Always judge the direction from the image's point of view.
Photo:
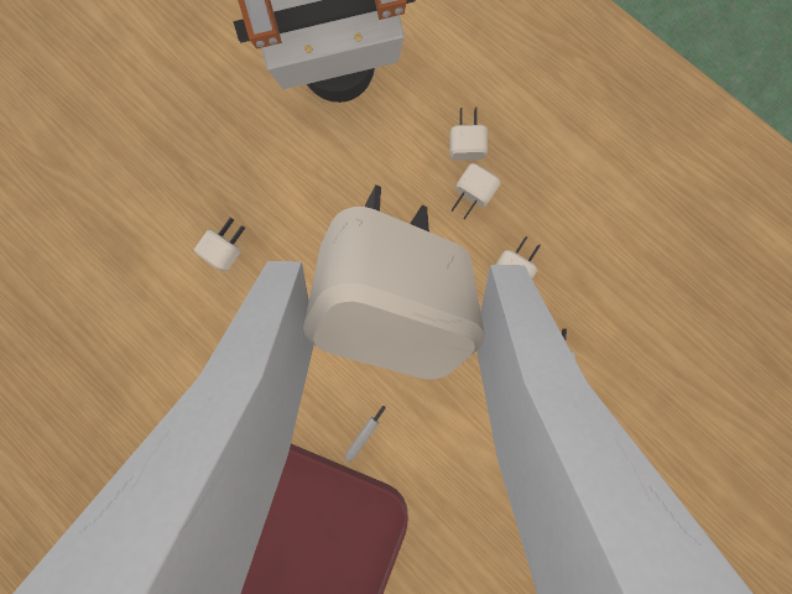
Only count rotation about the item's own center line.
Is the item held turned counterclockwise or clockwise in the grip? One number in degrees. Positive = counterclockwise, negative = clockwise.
-26.1
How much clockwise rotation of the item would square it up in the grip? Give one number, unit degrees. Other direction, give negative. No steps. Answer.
-26.1
